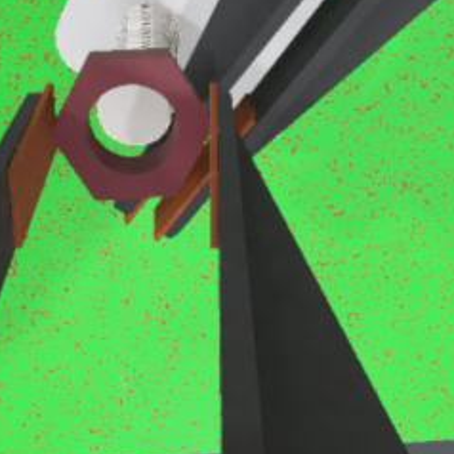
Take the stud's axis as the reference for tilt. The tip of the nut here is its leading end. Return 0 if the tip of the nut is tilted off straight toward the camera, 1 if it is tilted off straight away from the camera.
1
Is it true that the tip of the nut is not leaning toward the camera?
Yes
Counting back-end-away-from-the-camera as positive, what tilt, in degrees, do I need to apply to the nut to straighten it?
11 degrees
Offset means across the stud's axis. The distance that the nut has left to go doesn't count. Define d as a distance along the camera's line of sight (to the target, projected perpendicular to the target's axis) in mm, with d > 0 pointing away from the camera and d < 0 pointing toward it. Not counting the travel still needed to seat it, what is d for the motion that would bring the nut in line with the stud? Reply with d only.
5.2
